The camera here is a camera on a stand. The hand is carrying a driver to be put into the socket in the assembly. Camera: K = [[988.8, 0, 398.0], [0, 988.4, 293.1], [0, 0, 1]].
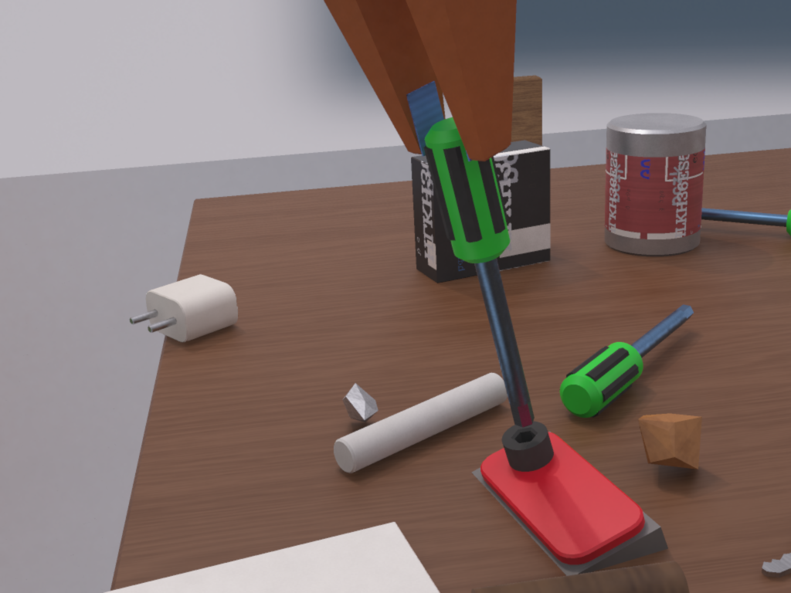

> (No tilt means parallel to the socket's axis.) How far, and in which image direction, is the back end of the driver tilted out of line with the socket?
3° to the right
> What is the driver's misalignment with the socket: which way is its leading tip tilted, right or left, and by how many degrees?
Left, 3 degrees
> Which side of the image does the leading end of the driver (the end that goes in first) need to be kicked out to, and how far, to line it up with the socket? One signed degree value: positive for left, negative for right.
-3°
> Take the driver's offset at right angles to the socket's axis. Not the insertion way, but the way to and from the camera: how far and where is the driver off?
3.5 mm too close to the camera
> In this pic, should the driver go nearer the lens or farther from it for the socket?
Farther
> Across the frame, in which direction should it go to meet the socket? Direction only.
left
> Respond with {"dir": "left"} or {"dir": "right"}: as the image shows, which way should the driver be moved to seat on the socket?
{"dir": "left"}
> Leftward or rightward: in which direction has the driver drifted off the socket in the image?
Rightward
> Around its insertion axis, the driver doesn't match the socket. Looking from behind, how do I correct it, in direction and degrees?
Clockwise by 19°
